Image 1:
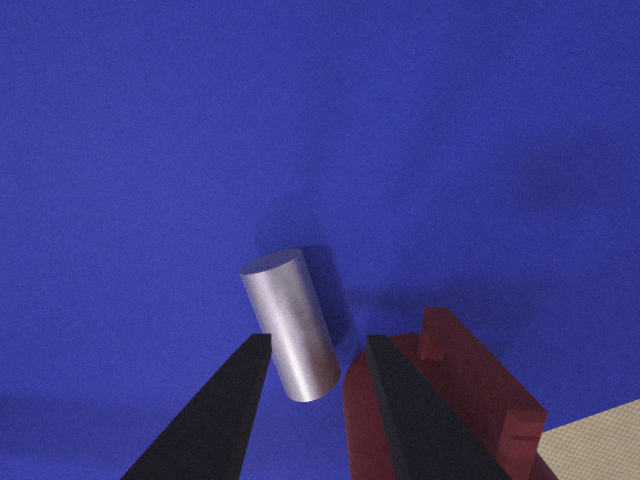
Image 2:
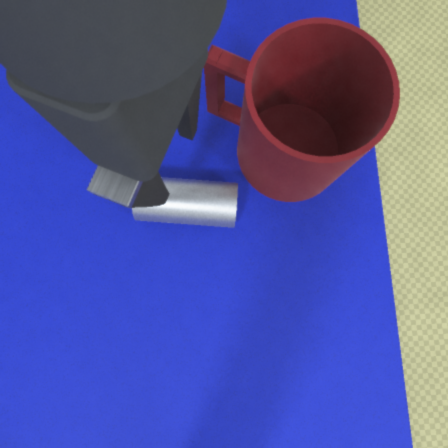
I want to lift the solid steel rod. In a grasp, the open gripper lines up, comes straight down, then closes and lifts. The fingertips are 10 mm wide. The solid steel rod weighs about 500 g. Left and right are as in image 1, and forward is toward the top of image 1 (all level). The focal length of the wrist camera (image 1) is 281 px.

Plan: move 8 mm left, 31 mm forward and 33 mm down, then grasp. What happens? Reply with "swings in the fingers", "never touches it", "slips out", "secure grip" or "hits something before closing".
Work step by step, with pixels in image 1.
Open fingertips: [264, 249] and [341, 250]
Their height above the table: 19 mm
Way in: clear.
The fingers overlap it by 13 mm from their tips.
They meet a corner or a slope.
That's too steep for friction to hold.
Answer: slips out
